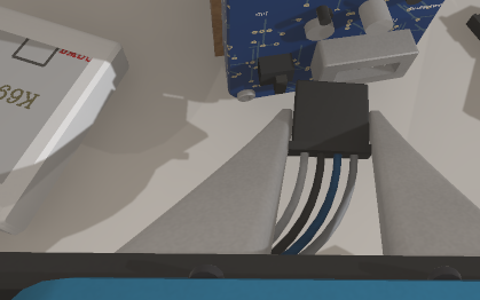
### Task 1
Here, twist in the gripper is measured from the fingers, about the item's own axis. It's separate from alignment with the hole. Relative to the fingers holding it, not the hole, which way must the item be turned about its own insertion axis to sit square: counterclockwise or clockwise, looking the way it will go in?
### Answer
Counterclockwise

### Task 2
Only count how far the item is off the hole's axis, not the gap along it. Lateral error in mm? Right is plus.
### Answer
-11 mm

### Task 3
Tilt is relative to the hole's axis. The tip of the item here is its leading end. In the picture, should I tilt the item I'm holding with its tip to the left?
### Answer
Yes

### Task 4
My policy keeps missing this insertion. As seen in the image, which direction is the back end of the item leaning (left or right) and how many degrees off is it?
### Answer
Left, 15.2 degrees

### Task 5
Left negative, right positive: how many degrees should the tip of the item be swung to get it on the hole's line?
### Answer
-15.2°

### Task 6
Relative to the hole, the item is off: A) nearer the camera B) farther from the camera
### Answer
A

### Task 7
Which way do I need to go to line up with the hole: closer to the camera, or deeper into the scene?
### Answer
Deeper into the scene.

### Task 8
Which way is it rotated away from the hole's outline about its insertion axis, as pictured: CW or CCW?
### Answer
CCW
